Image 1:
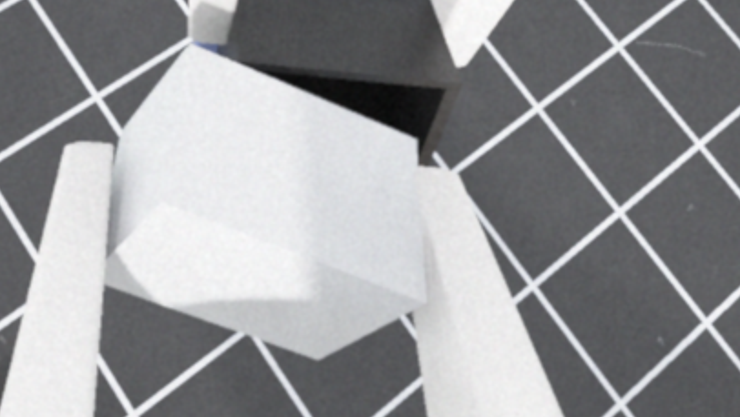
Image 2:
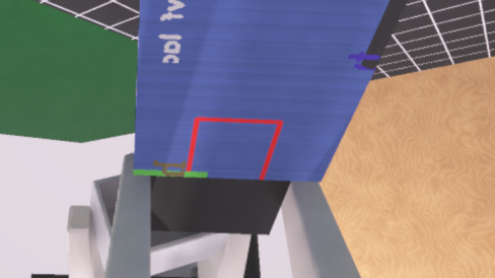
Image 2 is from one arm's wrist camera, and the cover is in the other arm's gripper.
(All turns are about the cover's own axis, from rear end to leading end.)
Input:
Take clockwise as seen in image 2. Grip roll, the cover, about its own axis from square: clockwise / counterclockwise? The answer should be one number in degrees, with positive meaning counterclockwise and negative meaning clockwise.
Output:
19
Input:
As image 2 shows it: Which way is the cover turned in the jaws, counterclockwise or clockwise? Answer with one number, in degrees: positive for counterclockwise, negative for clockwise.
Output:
19
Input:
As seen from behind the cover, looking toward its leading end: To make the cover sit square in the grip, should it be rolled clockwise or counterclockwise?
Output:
Counterclockwise
